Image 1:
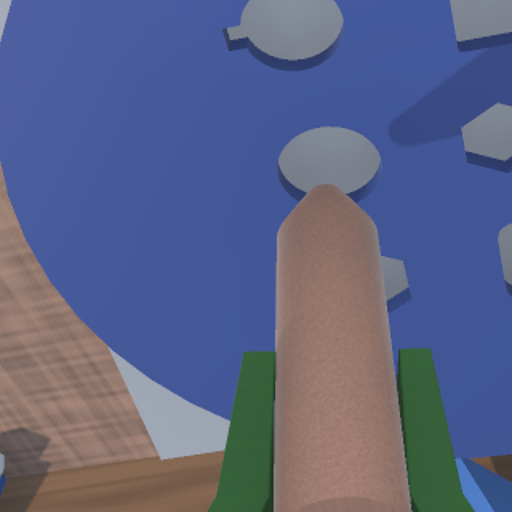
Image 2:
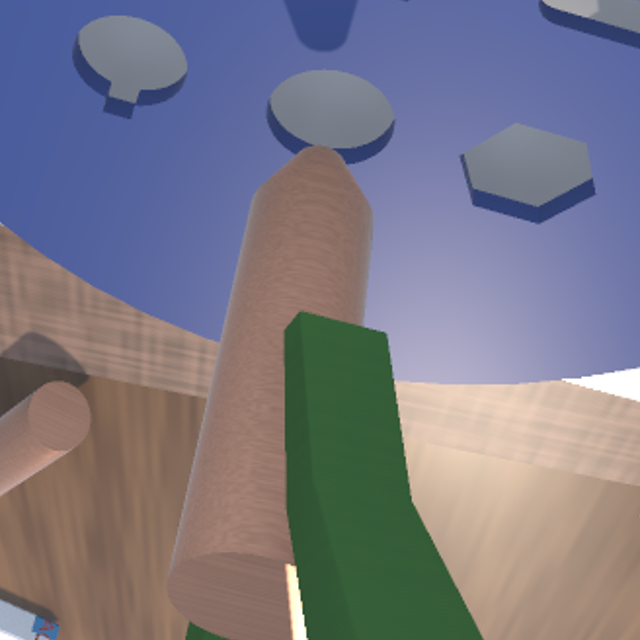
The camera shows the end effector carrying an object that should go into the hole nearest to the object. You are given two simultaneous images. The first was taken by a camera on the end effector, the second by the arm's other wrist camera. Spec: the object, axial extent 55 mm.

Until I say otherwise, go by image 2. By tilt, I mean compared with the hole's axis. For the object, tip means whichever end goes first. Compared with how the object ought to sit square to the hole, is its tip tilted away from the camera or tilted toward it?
Away from the camera
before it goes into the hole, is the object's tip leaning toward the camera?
no
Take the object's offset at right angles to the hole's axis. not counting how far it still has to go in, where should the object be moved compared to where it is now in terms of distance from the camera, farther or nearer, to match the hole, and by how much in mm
nearer, 0.7 mm
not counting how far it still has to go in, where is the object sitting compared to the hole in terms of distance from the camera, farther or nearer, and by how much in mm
farther, 0.7 mm
